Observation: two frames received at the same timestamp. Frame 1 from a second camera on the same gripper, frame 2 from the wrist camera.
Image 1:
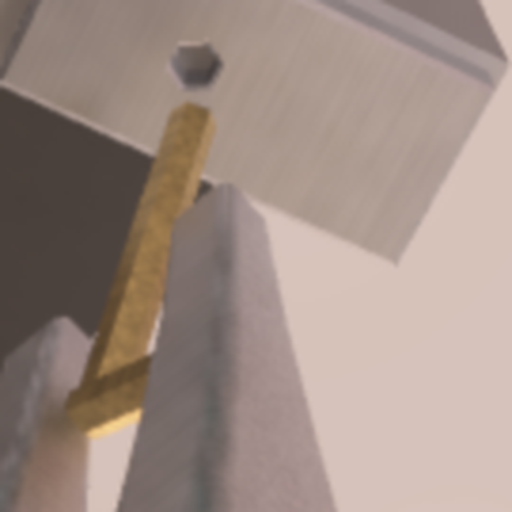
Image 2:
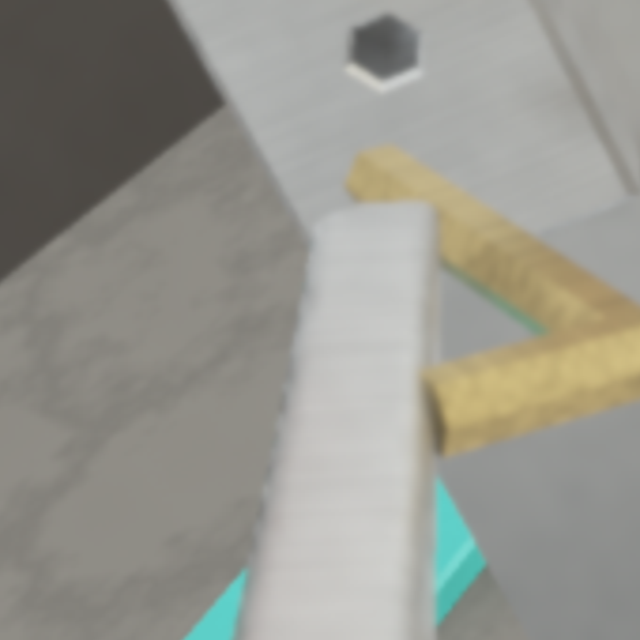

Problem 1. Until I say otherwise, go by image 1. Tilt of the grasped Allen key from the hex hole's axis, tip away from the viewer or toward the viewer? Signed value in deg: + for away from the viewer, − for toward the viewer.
-25.8
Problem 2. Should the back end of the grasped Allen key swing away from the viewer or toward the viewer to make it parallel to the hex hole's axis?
toward
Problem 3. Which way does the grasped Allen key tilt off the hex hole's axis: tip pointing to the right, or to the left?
right
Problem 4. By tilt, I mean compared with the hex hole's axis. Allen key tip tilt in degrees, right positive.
11.6
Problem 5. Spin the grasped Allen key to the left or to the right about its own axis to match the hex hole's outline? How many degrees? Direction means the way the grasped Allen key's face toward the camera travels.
left, 22.6°
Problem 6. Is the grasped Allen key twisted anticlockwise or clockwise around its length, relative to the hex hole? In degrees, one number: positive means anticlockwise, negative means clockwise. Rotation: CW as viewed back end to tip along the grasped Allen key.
-22.6
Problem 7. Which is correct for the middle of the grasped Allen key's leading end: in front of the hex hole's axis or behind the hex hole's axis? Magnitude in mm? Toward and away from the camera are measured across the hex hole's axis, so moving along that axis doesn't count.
in front, 0.2 mm
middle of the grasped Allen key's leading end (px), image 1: (194, 117)
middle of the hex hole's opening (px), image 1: (195, 66)
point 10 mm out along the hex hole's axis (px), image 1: (194, 101)
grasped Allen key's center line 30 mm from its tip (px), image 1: (104, 397)
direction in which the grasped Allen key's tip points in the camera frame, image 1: [0.19, -0.68, 0.71]
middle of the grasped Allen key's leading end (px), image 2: (375, 177)
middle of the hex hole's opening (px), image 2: (385, 51)
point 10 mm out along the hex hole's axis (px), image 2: (380, 134)
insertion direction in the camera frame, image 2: [-0.06, -0.35, 0.94]
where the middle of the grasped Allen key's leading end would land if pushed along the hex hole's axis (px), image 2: (383, 53)
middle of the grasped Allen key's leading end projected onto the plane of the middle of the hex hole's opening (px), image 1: (195, 64)
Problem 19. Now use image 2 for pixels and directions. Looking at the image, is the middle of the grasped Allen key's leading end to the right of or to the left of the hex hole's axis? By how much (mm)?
left, 0.1 mm
